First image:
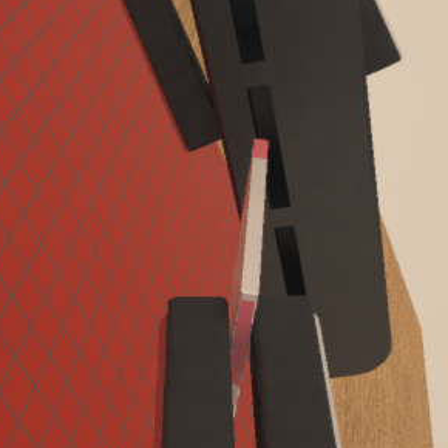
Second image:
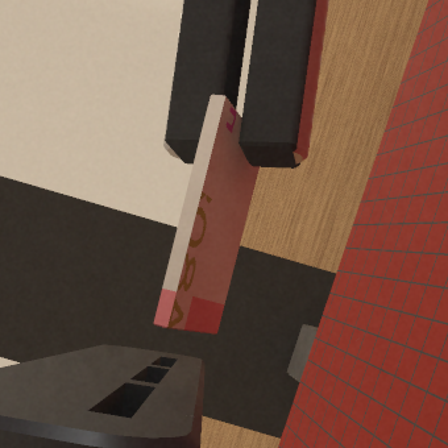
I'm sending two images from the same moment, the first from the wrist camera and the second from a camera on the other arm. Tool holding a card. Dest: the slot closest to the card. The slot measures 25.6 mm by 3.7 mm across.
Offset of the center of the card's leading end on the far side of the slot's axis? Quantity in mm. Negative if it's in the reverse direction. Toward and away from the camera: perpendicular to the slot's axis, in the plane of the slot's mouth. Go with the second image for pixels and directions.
3.6
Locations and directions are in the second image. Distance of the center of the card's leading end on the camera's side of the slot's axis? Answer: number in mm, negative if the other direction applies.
-3.6
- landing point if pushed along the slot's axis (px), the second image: [182, 376]
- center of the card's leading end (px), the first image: [251, 198]
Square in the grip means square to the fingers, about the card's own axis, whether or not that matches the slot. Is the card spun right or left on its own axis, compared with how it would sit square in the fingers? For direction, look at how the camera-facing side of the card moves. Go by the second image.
left
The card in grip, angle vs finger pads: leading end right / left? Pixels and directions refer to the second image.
left
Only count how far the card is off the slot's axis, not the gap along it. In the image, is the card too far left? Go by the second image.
No
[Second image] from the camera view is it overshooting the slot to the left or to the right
to the right
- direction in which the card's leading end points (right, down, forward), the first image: [0.11, -0.54, 0.84]
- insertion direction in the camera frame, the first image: [0.00, -0.54, 0.84]
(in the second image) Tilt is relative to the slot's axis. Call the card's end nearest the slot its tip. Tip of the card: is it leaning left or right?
Left.
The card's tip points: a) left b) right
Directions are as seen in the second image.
a
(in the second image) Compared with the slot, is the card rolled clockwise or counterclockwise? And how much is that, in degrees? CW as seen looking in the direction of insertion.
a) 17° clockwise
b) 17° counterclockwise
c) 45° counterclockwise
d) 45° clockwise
a
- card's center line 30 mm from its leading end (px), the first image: [238, 346]
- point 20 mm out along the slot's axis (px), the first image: [280, 231]
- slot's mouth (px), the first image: [269, 150]
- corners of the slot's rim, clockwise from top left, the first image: [246, 88], [269, 84], [290, 206], [270, 210]
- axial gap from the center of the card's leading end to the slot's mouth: 7.0 mm
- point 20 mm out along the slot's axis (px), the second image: [170, 239]
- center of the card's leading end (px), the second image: [188, 330]
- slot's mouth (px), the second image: [152, 373]
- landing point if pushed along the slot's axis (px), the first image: [248, 172]
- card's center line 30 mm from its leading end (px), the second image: [237, 136]
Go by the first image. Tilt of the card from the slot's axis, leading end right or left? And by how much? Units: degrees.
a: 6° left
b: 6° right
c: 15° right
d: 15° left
b
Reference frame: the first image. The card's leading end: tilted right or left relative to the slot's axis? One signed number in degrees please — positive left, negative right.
-6
